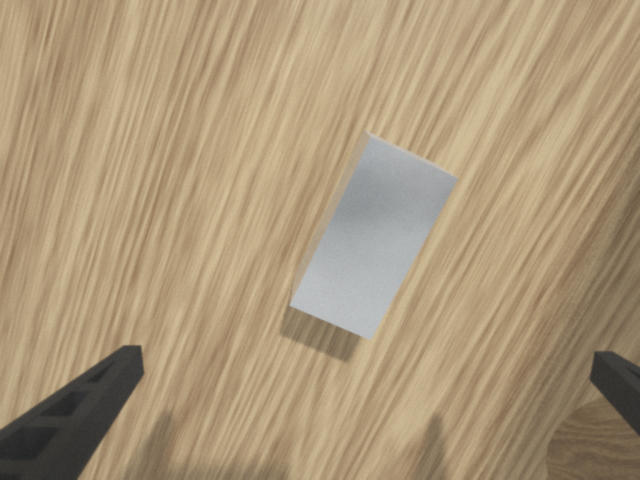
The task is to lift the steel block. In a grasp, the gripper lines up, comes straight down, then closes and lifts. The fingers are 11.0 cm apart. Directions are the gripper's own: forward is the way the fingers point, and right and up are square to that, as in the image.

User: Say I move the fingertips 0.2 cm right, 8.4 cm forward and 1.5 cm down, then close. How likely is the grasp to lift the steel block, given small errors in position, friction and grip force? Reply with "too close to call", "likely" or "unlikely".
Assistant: too close to call
